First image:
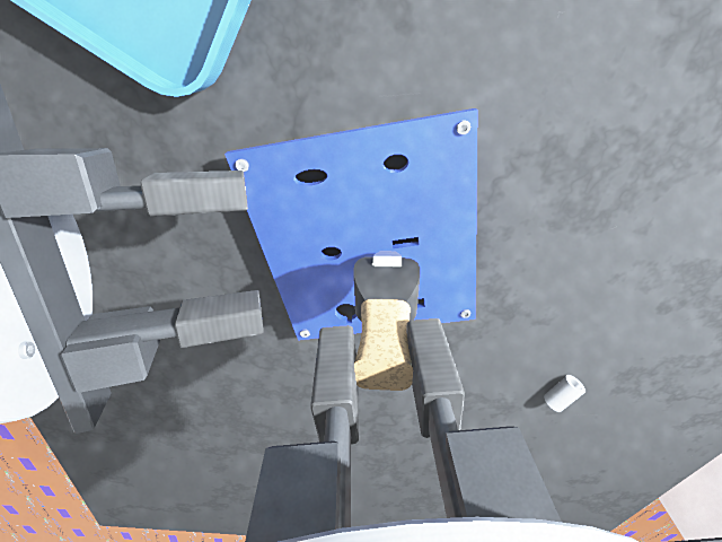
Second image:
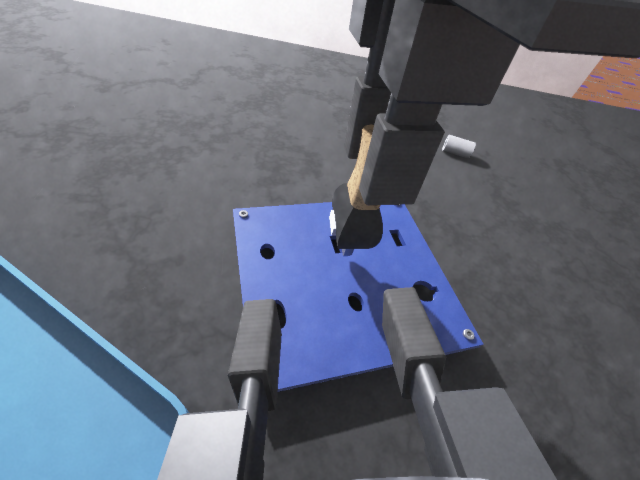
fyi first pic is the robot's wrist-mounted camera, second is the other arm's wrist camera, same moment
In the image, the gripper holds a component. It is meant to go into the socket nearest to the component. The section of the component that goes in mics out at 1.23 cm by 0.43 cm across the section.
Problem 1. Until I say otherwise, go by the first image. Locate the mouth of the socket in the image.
[405, 242]
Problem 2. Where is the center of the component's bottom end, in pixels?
[387, 253]
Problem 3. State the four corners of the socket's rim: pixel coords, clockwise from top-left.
[391, 240], [418, 236], [419, 245], [392, 248]
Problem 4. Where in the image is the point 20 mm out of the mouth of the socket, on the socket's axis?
[409, 266]
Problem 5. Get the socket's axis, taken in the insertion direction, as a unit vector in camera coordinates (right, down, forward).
[0.00, -0.55, 0.83]
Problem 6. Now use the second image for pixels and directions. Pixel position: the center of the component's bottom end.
[344, 250]
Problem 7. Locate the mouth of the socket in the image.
[336, 244]
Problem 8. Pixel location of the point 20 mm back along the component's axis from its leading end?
[352, 227]
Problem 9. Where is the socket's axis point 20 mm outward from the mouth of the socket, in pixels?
[343, 219]
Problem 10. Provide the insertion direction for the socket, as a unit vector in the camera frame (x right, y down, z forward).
[-0.14, 0.63, 0.76]
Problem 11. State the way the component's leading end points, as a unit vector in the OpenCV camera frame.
[-0.13, 0.58, 0.80]
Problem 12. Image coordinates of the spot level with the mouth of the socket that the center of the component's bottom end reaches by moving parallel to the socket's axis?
[342, 256]
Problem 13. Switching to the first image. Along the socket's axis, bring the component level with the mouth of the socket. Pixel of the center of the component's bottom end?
[387, 247]
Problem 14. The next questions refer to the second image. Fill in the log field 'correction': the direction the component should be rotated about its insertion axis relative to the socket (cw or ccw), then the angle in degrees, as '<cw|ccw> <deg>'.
ccw 9
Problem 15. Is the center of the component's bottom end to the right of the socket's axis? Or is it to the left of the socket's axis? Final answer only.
Right
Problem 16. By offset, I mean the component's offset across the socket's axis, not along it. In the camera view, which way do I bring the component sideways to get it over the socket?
To the left
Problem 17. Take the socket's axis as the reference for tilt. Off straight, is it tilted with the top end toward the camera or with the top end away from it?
Top toward
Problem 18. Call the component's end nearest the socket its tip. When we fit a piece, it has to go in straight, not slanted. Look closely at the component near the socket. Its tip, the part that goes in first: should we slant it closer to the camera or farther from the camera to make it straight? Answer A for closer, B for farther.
A
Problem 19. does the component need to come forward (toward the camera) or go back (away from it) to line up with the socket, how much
back, 7 mm
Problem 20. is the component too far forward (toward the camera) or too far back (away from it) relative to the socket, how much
too far forward, 7 mm
